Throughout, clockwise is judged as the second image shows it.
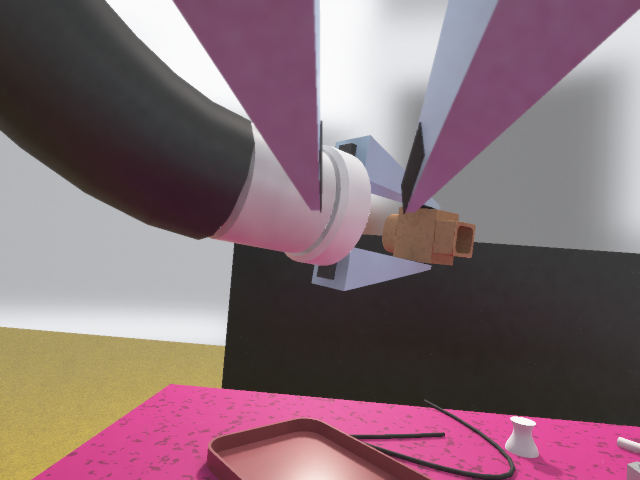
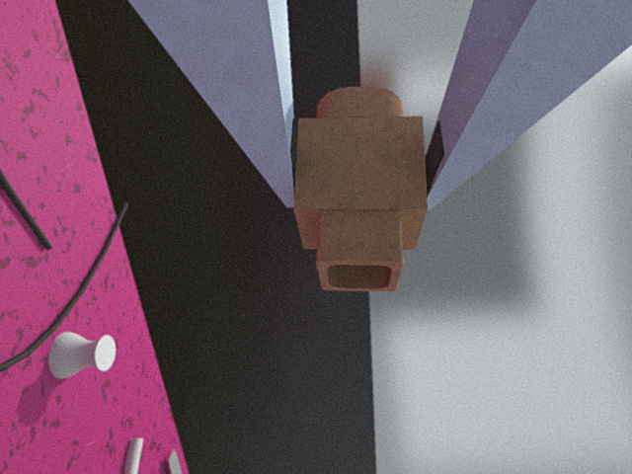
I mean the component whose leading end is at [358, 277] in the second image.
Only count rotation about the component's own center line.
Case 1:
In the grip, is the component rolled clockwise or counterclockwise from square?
Counterclockwise
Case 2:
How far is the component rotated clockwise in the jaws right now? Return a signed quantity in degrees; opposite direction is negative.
-4.4
